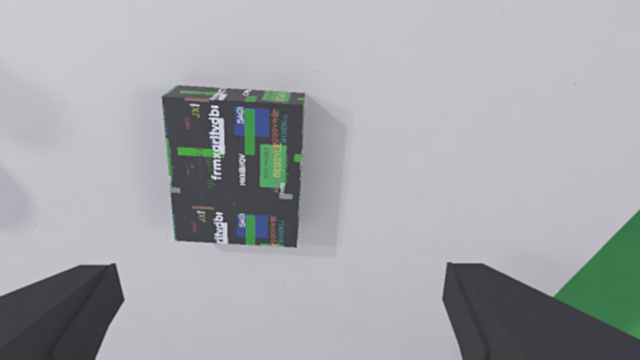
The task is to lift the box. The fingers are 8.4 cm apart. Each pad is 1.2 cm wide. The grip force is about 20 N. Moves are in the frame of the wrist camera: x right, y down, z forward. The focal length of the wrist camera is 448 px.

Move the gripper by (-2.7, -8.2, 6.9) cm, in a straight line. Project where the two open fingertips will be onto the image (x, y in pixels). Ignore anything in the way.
(129, 45) and (331, 44)

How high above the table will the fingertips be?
3.7 cm

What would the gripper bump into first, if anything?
Nothing
